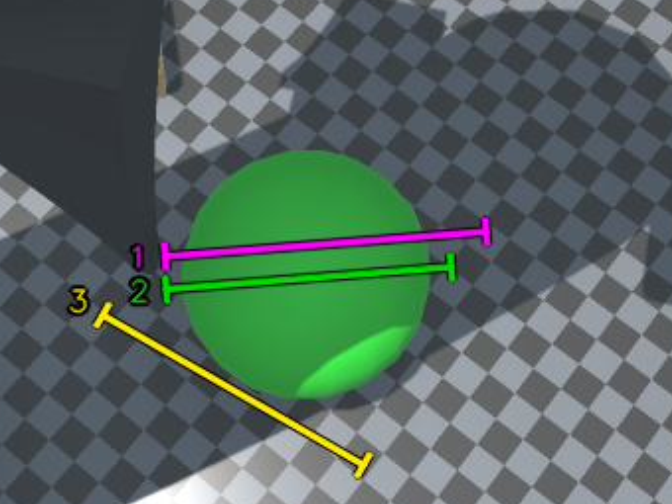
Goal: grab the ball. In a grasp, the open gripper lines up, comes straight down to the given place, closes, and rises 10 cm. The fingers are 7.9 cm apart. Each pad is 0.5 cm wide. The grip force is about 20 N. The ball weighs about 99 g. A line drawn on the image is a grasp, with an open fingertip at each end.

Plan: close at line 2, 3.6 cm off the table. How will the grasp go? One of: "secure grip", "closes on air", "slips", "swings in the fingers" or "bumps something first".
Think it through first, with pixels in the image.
Open fingertips: [166, 289] and [451, 266]
Way in: clear.
The fingers overlap it by 3.2 cm from their tips.
Width at the pads: 6.7 cm
Once gripped, the pads press on it about 10° from head-on.
Weight: about 99 g
Center of mass: [304, 277], 0.2 cm horizontally from the middle of where it's gripped
The pads can hold that.
Answer: secure grip
